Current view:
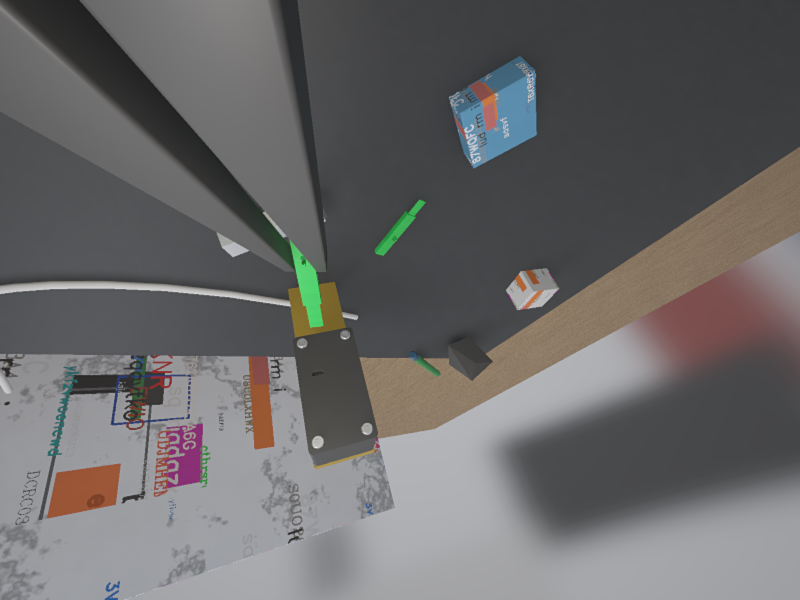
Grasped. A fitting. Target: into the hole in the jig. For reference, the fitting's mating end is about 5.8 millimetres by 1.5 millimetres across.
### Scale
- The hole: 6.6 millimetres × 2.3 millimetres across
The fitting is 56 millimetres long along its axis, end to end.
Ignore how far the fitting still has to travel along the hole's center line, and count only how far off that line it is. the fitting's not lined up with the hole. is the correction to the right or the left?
to the left

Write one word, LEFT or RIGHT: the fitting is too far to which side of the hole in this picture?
RIGHT

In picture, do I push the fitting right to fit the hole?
No

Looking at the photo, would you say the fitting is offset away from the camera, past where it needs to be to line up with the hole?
No

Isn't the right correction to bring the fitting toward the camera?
No

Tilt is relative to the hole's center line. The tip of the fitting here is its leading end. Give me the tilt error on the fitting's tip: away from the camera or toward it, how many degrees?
Toward the camera, 21°

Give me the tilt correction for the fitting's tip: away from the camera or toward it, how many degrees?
Away from the camera, 21°

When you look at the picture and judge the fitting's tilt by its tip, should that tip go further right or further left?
The tip should go further left.
